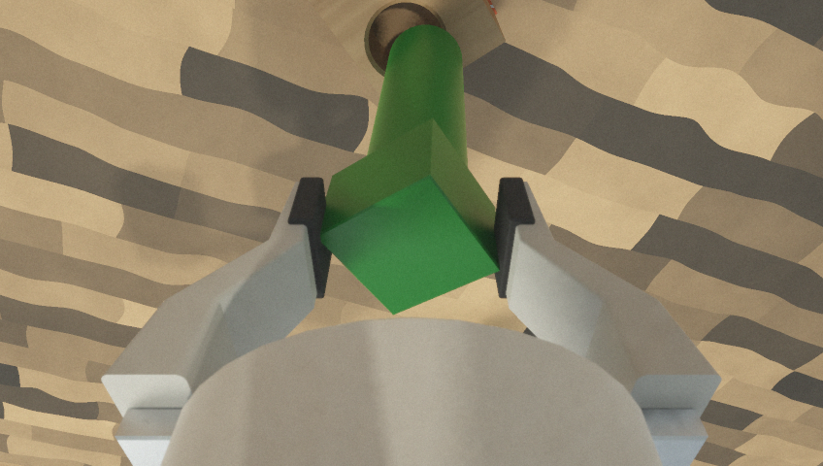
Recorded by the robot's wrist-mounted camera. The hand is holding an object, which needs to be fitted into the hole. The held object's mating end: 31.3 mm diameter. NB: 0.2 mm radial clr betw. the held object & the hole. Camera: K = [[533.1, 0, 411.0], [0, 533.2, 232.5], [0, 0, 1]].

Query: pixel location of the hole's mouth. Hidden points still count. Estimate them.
(406, 43)
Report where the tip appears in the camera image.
(425, 62)
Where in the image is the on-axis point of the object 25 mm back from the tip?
(423, 87)
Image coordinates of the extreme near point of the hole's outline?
(404, 3)
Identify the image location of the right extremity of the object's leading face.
(462, 61)
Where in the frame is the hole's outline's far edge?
(407, 79)
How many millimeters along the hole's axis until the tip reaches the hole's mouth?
1.0 mm
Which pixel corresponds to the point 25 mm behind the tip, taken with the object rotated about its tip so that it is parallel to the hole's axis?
(426, 86)
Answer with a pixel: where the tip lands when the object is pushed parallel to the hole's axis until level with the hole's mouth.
(425, 61)
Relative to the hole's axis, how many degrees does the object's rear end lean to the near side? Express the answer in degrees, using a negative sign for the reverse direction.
-1
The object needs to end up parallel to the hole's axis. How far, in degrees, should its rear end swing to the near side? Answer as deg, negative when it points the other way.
1
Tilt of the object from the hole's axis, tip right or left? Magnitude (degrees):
3 deg right
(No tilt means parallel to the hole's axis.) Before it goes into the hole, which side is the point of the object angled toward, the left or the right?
It's angled toward the right.
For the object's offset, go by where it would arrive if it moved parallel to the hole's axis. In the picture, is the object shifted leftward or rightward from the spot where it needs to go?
It's shifted rightward.
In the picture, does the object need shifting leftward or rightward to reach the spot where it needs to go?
It needs shifting leftward.
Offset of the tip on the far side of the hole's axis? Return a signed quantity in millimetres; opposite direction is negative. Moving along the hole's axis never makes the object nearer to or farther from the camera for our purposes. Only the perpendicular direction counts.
7.8
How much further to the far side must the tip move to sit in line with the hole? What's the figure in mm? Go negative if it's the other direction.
-7.8
